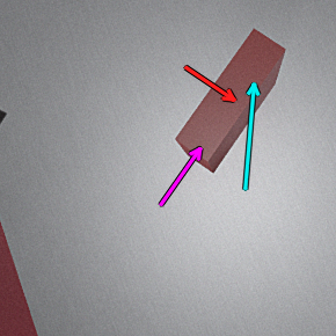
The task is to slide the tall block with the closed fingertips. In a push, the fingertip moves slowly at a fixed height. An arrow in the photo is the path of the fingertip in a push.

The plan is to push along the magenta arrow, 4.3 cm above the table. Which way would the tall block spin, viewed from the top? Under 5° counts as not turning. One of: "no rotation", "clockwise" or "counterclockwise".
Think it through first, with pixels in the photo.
The push goes from (161, 204) to (200, 148).
In the photo, it goes mostly up.
The center of mass is at (231, 107).
The push's line passes through the center of mass.
Pushing up, through the center of mass, slides it with almost no turn.
Answer: no rotation
